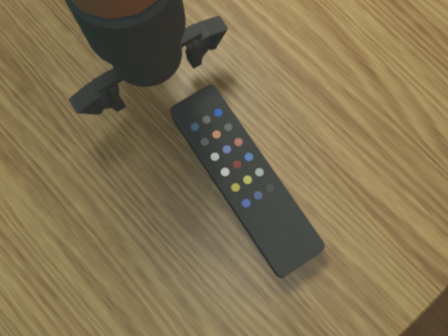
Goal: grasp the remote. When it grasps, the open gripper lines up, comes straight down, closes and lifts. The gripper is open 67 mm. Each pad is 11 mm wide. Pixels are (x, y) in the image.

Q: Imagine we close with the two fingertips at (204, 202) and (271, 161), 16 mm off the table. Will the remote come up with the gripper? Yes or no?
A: Yes
